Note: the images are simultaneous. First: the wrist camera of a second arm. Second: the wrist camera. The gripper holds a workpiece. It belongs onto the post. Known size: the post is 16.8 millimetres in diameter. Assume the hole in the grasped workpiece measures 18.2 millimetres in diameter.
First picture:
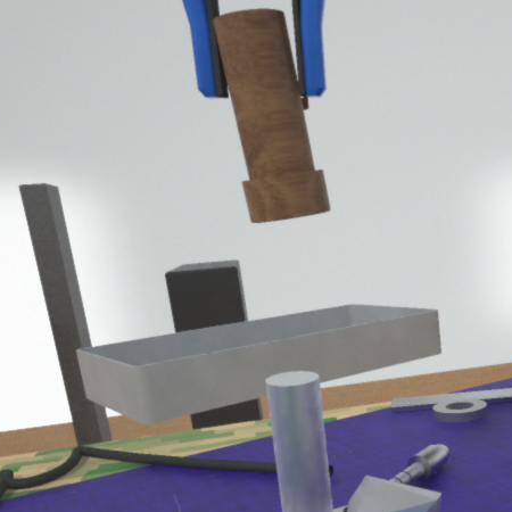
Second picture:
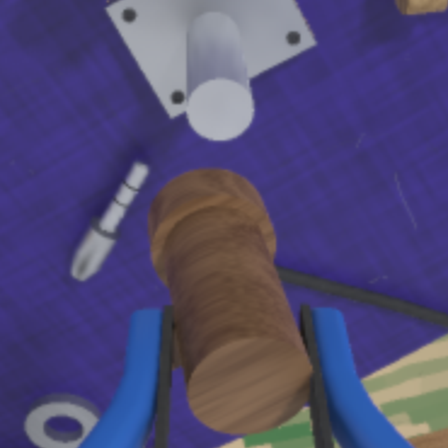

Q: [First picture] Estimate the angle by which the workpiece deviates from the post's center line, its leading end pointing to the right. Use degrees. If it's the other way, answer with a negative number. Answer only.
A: 6
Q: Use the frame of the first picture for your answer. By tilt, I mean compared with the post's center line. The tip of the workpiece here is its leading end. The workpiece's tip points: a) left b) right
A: b
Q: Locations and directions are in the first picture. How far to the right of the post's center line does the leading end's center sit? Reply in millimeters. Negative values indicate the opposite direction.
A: 5.2
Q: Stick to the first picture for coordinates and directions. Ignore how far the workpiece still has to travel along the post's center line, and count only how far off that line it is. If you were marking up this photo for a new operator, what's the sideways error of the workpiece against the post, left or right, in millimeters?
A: Right, 5.2 mm
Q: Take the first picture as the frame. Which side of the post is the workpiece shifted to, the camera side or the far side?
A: The far side, 2.6 mm.
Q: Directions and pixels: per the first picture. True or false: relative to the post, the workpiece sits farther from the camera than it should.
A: True
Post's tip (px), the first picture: [292, 378]
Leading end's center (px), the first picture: [291, 216]
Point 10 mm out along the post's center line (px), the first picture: [288, 347]
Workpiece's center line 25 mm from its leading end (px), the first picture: [272, 128]
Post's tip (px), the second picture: [220, 110]
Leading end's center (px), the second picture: [206, 220]
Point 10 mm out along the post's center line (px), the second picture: [221, 126]
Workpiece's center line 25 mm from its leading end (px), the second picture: [224, 287]
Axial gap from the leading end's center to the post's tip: 49.6 mm
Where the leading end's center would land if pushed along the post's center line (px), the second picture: [201, 122]
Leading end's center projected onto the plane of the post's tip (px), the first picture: [308, 374]
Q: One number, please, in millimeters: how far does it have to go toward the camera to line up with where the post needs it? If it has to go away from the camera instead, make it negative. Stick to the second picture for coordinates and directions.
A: +3.1 mm
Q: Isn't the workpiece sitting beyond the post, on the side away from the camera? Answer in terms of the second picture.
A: Yes
